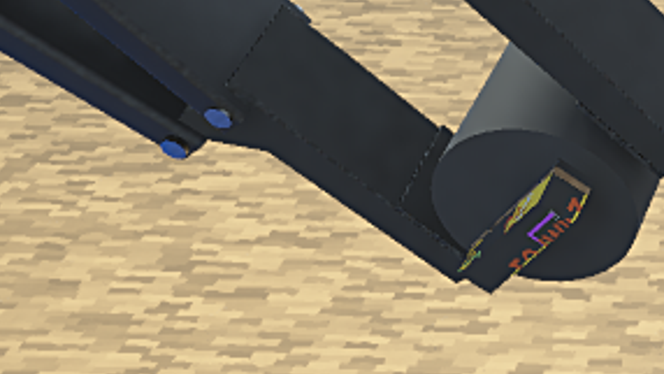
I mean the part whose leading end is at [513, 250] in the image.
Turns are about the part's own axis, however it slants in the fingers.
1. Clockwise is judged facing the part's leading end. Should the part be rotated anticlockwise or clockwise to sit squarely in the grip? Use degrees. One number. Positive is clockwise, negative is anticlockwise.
+11
